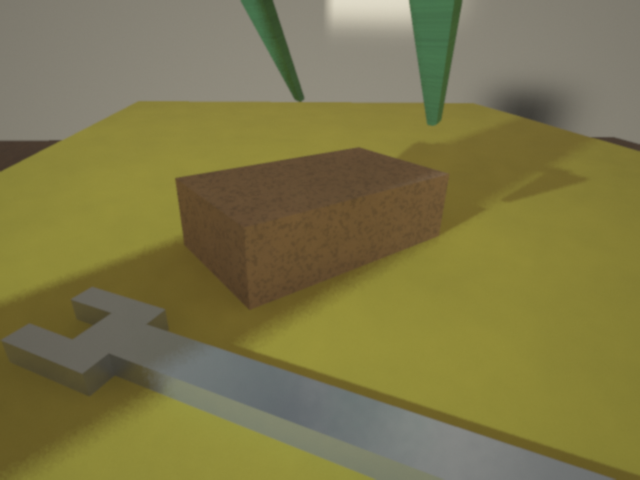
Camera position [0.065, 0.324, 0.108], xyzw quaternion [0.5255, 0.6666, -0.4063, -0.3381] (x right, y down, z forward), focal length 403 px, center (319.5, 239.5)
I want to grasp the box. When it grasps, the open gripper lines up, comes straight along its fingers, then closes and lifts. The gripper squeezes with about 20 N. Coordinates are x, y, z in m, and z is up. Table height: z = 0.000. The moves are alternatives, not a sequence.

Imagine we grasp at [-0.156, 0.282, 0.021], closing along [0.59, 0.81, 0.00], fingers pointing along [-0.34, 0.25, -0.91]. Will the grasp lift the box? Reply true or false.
true

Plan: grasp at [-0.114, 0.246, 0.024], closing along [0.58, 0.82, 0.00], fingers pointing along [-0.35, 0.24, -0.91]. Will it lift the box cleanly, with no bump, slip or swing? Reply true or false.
true

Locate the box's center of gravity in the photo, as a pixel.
[317, 209]

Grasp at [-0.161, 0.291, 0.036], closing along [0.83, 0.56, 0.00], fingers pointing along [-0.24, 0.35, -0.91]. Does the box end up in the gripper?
Yes.

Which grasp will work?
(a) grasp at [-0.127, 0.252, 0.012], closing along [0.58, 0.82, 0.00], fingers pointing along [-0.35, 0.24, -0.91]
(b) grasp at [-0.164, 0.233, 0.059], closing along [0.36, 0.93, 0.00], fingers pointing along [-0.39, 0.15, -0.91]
(a)

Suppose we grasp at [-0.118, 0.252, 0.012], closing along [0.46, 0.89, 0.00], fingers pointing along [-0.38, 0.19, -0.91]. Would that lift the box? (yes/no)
yes

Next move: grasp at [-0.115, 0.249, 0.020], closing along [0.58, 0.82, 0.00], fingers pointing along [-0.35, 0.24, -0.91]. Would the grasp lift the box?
Yes
